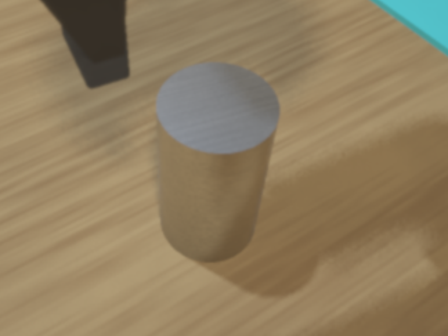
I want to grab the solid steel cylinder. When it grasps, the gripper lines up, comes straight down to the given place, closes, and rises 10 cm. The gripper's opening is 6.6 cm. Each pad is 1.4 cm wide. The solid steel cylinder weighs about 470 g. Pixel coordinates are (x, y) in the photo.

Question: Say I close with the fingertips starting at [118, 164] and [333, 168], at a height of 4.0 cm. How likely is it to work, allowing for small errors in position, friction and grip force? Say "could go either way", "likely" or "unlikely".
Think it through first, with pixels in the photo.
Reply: Way in: clear.
The fingers overlap it by 2.2 cm from their tips.
Width at the pads: 3.4 cm
Once gripped, the pads press on it head-on.
Weight: about 470 g
Center of mass: [212, 168], 0.6 cm horizontally from the middle of where it's gripped
The pads can hold that.
Answer: likely
